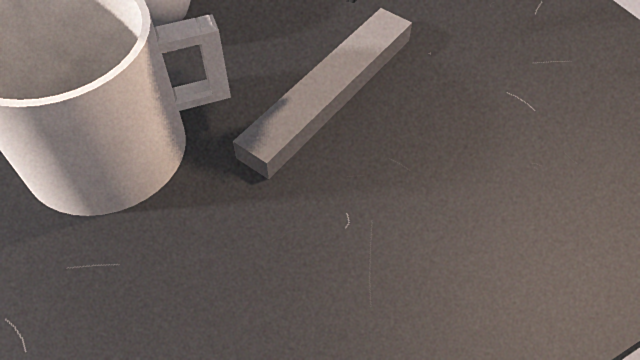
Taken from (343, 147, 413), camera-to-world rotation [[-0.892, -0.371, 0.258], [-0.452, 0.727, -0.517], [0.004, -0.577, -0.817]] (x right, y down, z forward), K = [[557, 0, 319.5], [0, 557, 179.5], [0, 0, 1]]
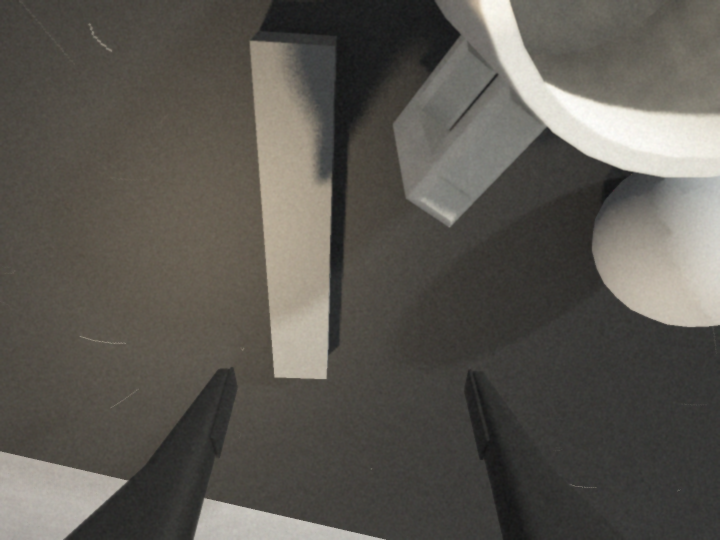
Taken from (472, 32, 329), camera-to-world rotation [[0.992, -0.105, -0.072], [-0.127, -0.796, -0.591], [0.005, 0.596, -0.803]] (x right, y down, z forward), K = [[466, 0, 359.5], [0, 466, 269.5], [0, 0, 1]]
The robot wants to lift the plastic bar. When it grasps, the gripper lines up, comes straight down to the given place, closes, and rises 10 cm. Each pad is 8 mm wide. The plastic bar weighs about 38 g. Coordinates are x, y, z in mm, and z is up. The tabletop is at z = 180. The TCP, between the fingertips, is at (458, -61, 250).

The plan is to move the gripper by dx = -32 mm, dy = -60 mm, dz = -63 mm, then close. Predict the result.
It's held firmly, and lifts cleanly.
